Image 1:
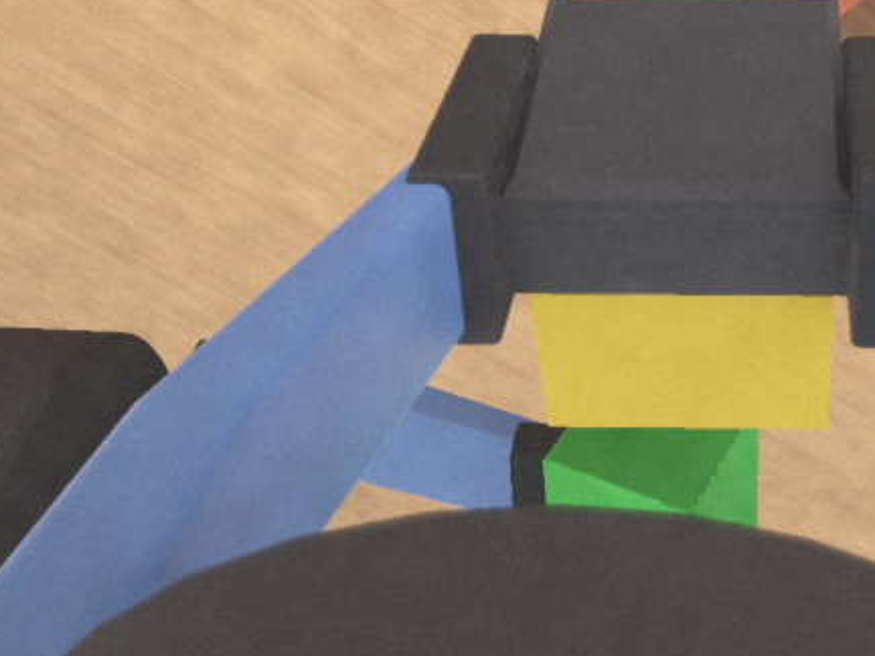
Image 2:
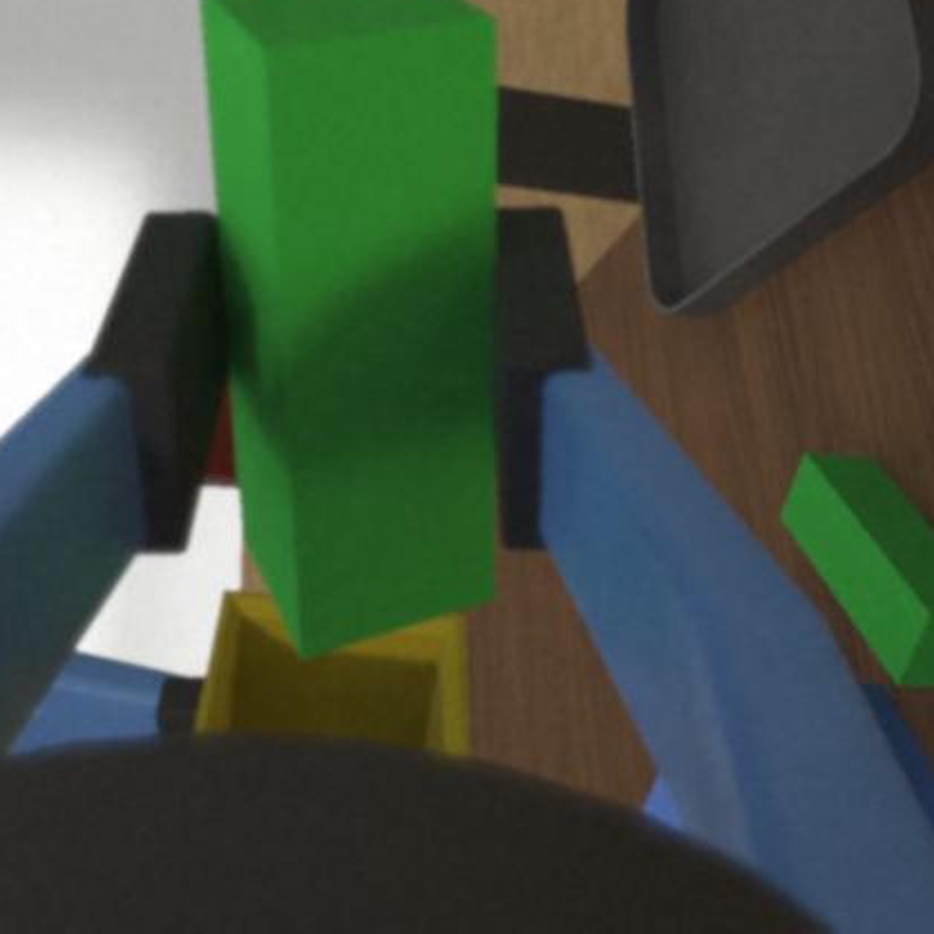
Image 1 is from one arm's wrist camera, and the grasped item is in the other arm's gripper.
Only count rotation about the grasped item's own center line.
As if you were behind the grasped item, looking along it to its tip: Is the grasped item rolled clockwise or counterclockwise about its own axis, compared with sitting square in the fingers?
counterclockwise
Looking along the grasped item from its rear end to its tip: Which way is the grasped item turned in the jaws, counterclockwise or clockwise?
counterclockwise
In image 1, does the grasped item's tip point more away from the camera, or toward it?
toward
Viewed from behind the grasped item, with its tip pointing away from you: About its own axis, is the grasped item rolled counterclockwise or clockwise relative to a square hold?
counterclockwise
